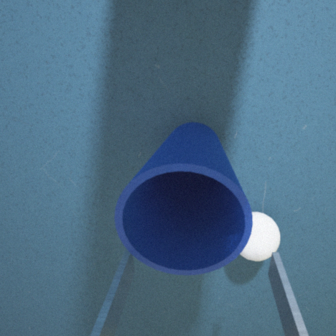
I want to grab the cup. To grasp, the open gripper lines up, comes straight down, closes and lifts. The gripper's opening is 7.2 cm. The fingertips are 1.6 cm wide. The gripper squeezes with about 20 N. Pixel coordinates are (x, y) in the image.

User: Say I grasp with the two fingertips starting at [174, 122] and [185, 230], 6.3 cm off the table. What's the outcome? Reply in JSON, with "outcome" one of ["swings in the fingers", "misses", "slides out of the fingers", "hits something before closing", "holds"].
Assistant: {"outcome": "holds"}
